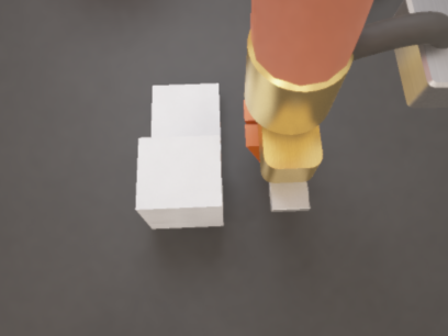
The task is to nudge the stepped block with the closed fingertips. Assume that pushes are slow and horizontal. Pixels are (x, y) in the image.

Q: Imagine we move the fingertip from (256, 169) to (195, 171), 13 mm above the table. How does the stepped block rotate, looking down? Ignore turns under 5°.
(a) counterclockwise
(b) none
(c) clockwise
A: b
